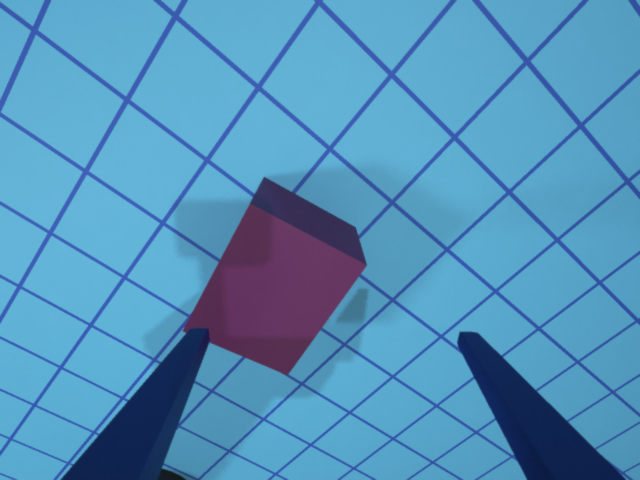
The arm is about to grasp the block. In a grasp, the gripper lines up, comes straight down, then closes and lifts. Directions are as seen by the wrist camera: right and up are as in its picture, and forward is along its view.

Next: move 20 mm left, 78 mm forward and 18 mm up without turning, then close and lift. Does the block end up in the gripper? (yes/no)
no
